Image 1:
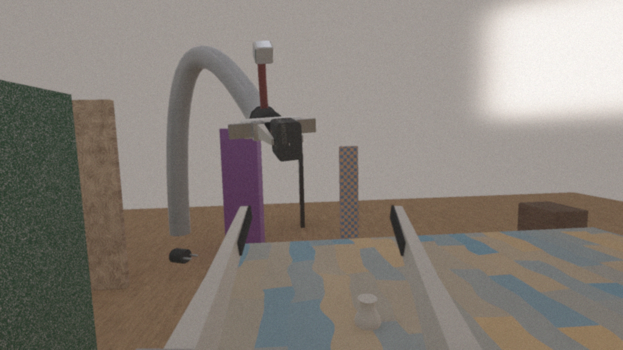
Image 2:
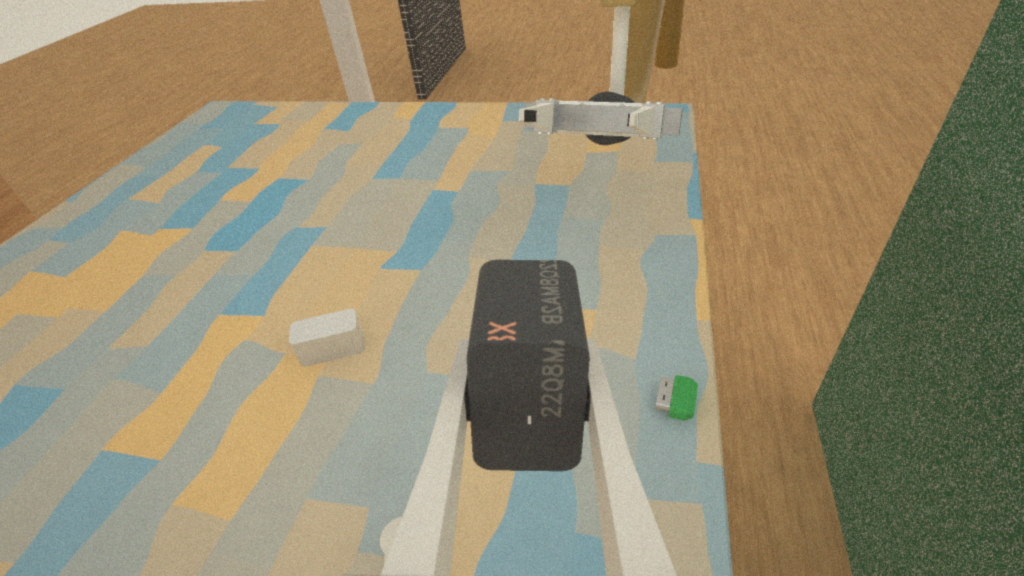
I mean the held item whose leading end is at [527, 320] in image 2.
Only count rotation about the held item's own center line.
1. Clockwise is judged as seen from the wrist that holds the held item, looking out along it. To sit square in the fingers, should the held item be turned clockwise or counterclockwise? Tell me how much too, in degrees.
counterclockwise, 1°

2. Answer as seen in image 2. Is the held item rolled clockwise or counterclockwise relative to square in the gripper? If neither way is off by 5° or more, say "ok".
ok
